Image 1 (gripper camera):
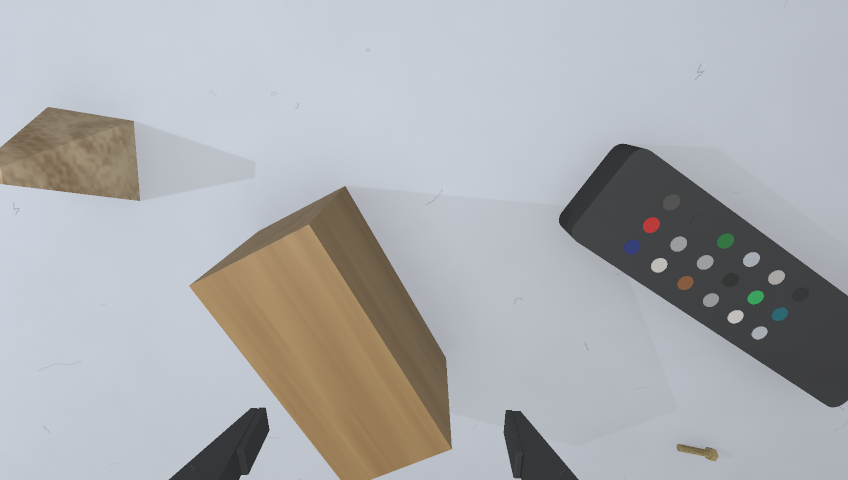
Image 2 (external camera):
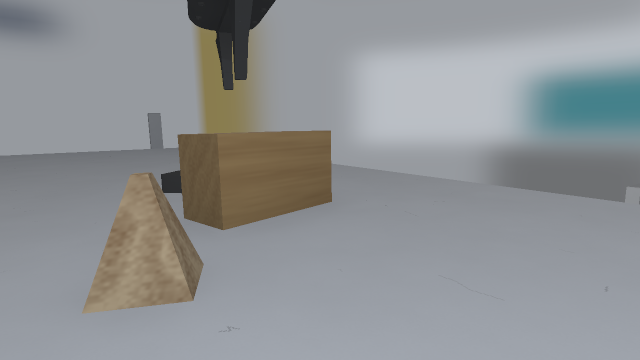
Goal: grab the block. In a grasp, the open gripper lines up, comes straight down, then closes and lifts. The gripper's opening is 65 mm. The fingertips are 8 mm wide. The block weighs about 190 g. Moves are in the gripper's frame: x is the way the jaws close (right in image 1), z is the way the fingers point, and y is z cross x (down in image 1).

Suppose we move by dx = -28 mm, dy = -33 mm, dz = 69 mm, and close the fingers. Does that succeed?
No

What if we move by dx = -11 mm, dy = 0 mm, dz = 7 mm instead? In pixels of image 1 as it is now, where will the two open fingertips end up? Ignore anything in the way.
(240, 399) and (462, 401)
